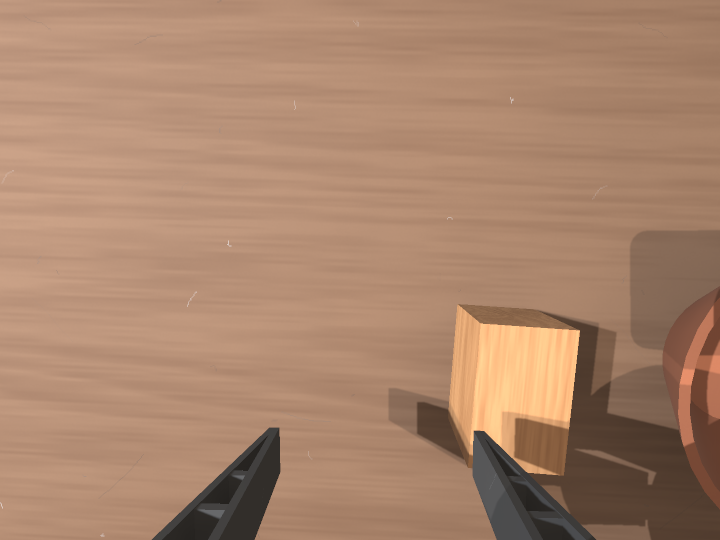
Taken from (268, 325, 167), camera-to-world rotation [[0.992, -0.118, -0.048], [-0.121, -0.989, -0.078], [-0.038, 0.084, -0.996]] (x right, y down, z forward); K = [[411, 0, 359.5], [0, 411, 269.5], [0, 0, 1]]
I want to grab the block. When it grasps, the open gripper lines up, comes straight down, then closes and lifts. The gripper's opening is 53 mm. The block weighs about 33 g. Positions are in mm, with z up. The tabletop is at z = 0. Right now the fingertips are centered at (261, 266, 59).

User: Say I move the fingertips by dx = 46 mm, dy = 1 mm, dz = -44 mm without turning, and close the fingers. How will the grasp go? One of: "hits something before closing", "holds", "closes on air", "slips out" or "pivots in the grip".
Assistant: holds

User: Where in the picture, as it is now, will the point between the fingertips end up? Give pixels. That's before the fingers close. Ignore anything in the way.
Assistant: (498, 376)

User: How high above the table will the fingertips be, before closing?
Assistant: 15 mm

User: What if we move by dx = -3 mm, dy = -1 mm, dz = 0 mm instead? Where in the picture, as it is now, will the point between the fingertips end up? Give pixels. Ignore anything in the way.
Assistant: (364, 458)

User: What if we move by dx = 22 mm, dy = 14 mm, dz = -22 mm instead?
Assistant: (438, 366)

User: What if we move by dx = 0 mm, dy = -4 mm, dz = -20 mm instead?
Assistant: (377, 430)

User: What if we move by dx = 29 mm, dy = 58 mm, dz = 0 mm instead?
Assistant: (461, 226)
